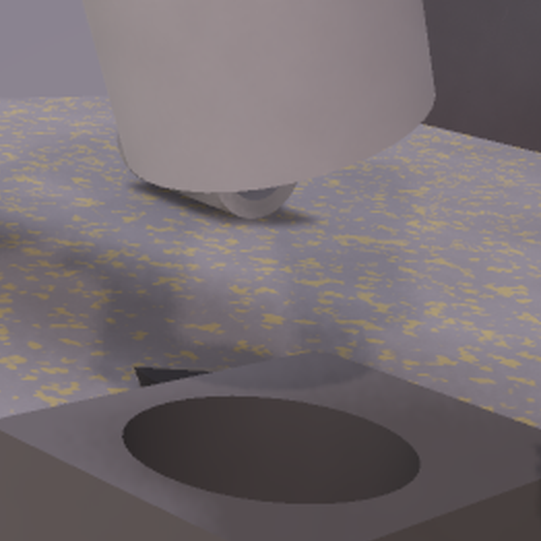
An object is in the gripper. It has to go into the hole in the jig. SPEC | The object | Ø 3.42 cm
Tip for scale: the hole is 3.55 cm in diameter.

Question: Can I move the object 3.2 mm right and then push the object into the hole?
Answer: No. Swing the object's upper end 16.7° right and 14.4° farther from the camera, pivoting on its leading end. Then make that move, and slide it straight in.
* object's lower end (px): (278, 119)
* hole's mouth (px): (272, 445)
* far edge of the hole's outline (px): (275, 398)
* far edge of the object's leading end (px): (275, 64)
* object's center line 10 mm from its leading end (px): (259, 28)
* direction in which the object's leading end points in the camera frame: [0.19, 0.77, 0.60]
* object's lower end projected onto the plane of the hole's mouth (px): (245, 443)
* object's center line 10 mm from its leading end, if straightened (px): (288, 22)
